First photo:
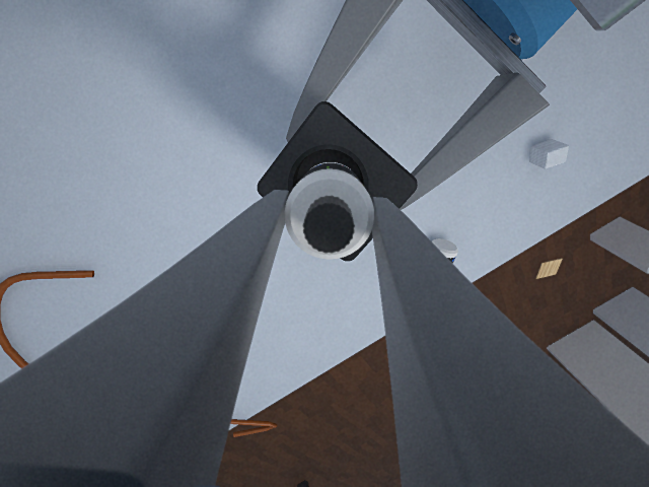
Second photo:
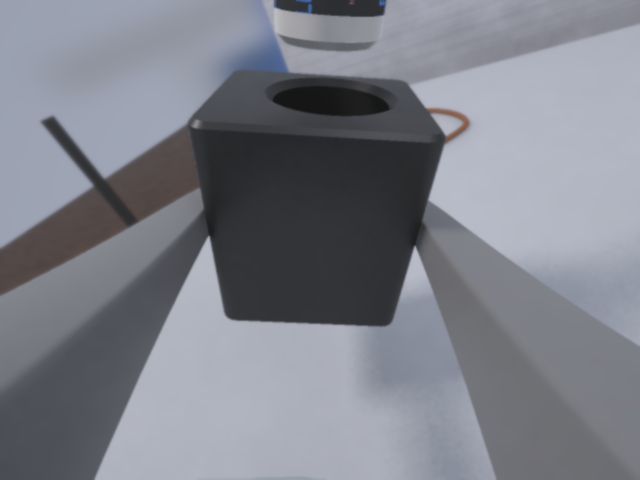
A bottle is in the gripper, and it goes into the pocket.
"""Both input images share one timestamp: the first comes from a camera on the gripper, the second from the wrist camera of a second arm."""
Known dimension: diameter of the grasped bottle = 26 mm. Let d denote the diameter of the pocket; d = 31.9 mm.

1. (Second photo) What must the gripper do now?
It's lined up and straight, so guide it straight in.
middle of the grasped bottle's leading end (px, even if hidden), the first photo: (330, 194)
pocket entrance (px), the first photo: (328, 186)
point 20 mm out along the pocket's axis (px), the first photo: (327, 193)
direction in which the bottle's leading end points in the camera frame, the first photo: [0.01, -0.28, 0.96]
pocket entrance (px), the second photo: (331, 93)
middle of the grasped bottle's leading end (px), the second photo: (327, 42)
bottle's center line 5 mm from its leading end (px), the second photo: (328, 19)
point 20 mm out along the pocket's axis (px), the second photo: (337, 4)
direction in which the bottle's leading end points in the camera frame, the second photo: [-0.06, 0.78, 0.62]
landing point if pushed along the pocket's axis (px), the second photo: (324, 92)
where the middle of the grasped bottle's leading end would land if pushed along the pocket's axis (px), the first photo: (330, 190)
